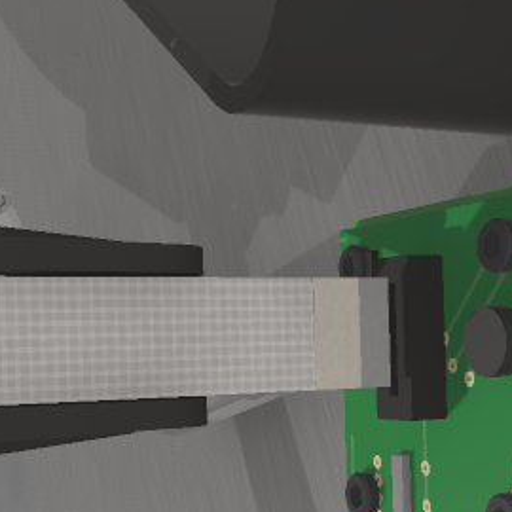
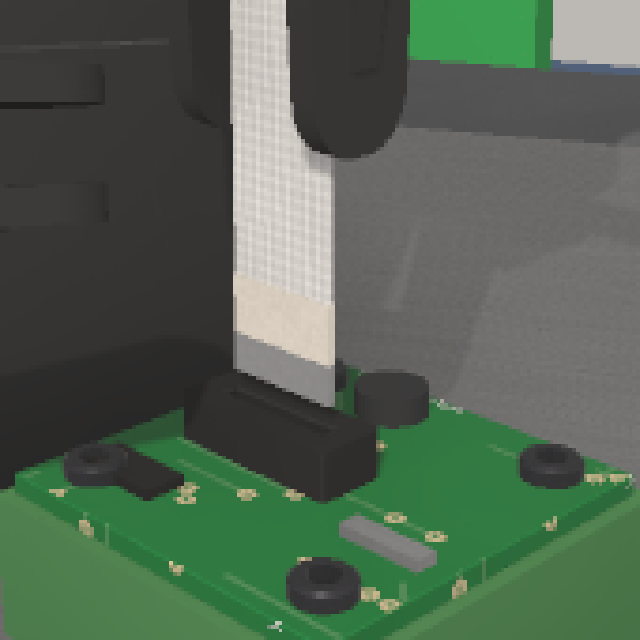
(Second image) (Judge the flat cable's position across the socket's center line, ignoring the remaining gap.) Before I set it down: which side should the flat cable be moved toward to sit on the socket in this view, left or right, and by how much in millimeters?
Left, 0.6 millimeters
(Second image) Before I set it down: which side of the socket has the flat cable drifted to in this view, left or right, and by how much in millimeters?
Right, 0.6 millimeters
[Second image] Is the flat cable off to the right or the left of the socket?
It's off to the right.
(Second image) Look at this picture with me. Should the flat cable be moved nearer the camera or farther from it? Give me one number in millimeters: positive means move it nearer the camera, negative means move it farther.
+1.6 mm
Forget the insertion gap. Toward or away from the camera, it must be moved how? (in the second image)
Toward the camera
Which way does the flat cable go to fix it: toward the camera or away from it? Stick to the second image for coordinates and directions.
Toward the camera, 1.6 mm.
